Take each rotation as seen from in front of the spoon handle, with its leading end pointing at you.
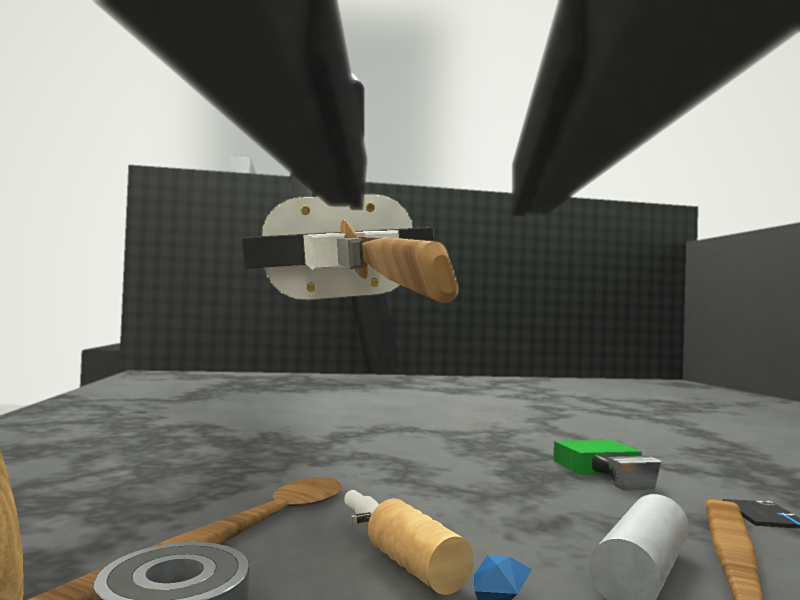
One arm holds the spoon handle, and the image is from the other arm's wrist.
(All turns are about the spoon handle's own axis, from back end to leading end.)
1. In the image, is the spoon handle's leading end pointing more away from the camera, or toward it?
Toward
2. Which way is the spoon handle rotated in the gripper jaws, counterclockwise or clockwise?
Counterclockwise
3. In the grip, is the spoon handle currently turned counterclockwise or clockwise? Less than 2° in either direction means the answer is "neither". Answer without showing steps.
Counterclockwise
